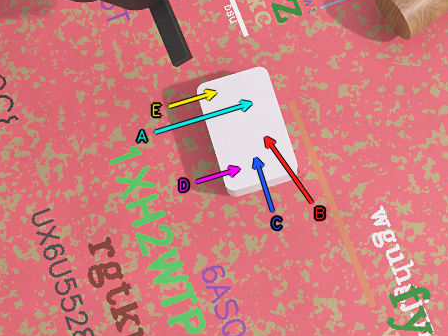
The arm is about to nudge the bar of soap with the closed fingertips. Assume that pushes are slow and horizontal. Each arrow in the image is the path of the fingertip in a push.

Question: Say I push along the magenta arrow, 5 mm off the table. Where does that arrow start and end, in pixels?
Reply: From (197, 181) to (238, 169)

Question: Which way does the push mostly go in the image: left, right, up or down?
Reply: right

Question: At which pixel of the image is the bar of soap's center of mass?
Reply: (247, 132)

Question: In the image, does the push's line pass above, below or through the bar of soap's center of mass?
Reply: Below it

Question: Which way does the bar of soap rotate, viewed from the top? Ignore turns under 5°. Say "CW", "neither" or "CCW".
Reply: CCW
